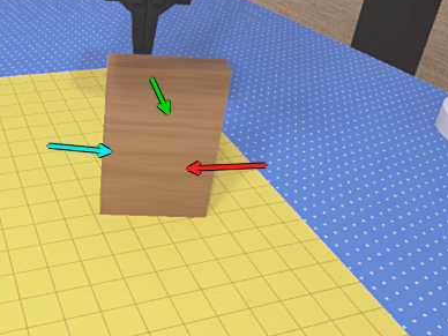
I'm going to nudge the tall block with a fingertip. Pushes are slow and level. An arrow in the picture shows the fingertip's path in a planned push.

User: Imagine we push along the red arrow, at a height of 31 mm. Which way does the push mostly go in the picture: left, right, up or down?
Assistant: left

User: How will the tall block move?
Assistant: It slides along with almost no turn.
